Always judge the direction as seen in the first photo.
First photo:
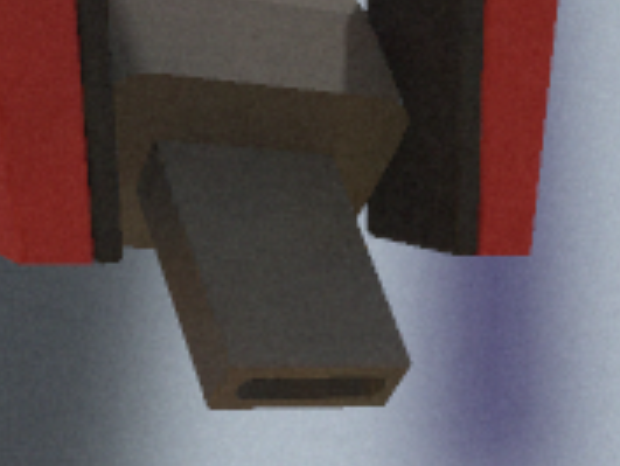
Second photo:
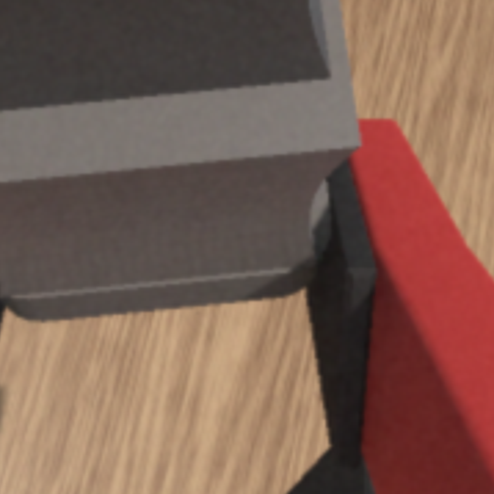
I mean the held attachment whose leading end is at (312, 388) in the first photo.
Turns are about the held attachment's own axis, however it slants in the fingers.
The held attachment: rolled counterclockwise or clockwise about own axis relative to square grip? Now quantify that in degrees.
5 degrees clockwise
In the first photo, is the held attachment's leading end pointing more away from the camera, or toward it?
toward
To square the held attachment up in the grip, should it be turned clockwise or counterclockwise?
counterclockwise
